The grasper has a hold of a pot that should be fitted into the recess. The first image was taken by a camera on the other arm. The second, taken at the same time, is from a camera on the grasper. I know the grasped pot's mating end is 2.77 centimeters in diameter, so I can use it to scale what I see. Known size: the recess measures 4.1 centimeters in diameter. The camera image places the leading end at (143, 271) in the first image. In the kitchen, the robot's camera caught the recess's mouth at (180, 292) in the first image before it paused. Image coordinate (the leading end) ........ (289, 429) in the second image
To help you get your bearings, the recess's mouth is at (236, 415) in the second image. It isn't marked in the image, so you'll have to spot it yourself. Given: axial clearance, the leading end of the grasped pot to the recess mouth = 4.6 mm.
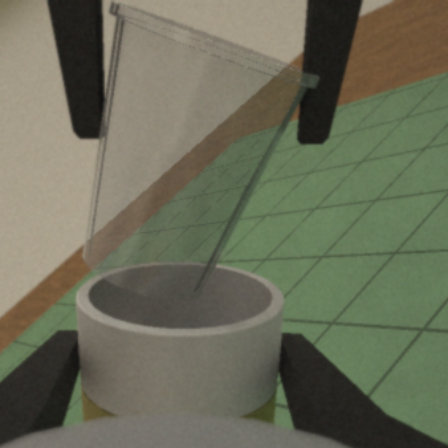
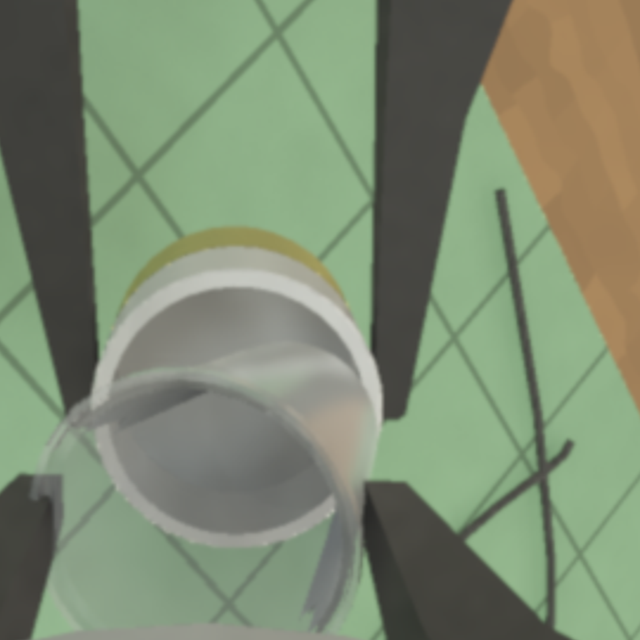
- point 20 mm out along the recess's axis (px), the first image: (181, 203)

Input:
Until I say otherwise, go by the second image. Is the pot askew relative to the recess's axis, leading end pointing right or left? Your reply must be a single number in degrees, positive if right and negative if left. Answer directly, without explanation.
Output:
+17.0

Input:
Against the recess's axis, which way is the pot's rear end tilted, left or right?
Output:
left
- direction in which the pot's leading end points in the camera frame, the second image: [0.29, -0.34, 0.90]
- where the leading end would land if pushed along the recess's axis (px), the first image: (144, 290)

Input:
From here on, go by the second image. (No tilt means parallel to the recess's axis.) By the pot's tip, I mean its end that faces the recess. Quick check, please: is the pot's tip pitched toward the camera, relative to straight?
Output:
No

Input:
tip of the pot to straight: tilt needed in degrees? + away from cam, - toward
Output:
-3.2°
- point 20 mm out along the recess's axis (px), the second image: (238, 456)

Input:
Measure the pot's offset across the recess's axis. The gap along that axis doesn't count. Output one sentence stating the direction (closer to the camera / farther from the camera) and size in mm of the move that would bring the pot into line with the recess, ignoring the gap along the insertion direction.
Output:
Move it 1.8 mm closer to the camera.
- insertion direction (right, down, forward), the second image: [-0.01, -0.38, 0.93]

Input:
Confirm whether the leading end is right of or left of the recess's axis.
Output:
right

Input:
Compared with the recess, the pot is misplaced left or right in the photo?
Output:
Right
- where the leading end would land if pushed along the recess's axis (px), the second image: (288, 420)
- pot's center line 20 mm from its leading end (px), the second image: (254, 468)
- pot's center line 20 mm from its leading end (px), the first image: (171, 185)
